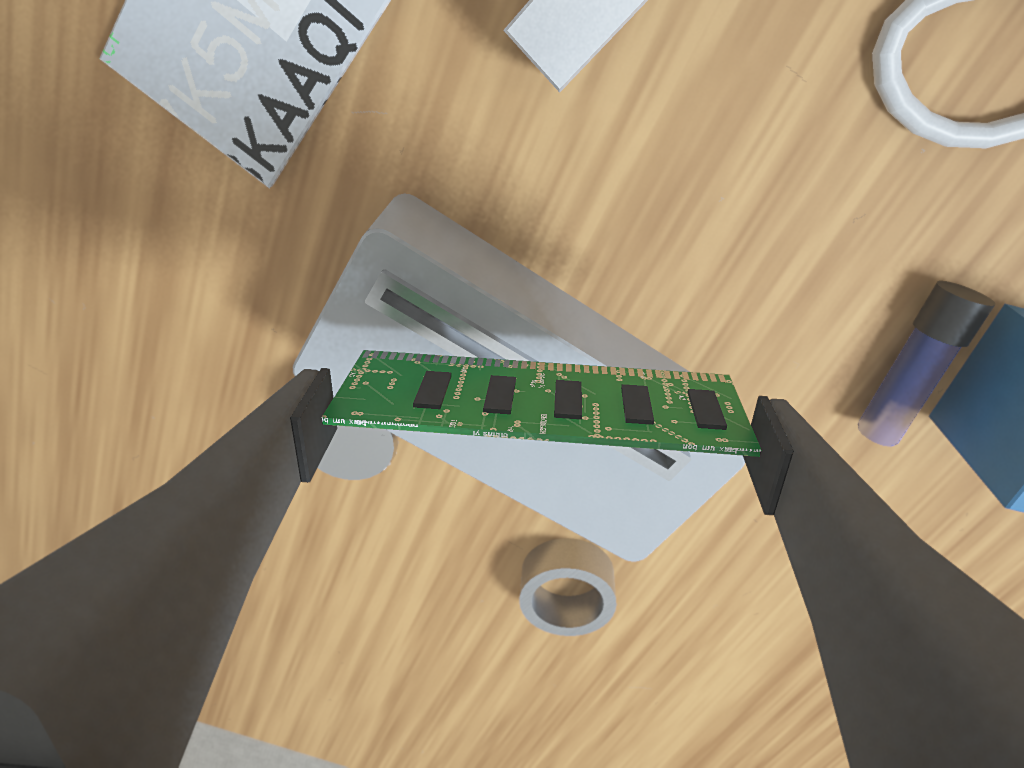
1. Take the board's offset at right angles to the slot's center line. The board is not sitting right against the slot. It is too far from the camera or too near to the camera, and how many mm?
Too near to the camera, by 10.1 mm.
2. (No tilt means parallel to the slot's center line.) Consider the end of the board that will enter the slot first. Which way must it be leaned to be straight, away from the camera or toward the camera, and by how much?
Toward the camera, 1.7°
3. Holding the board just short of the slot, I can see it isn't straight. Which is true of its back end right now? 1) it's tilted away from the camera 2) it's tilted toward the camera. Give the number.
2
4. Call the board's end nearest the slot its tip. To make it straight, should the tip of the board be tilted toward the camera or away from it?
The tip should be tilted 1.7° toward the camera.
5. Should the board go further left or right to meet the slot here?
left
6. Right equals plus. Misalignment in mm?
1.5 mm
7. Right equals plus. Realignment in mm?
-1.5 mm
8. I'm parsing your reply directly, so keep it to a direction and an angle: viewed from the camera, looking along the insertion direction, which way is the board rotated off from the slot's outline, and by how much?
counterclockwise 30.7°
